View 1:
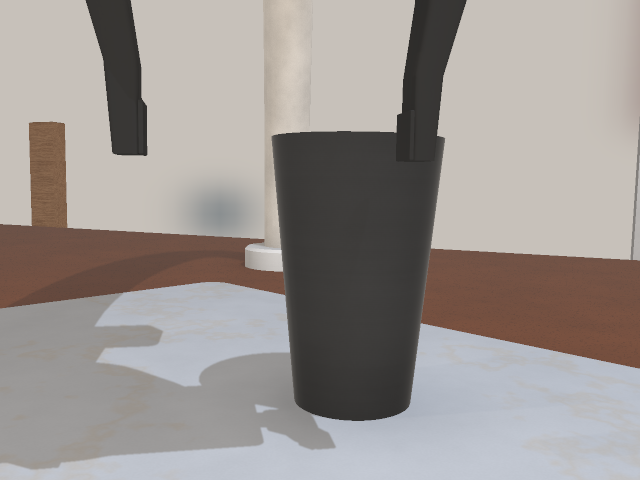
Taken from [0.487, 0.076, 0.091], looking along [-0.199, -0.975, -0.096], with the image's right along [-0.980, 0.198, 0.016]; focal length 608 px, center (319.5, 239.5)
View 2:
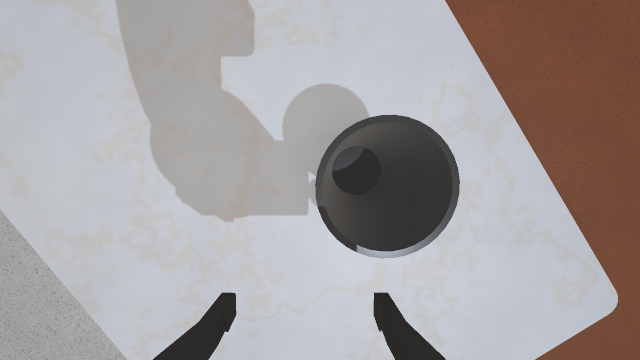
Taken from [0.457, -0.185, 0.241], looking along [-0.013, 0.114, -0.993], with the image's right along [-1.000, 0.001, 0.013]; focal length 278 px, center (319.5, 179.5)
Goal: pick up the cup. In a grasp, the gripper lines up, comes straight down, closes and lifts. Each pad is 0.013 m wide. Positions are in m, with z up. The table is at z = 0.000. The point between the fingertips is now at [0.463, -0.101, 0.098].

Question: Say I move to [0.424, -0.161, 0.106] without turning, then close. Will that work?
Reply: Yes

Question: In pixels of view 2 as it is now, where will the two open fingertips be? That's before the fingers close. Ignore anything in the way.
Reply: [307, 197] and [458, 198]

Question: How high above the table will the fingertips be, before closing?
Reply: 0.106 m
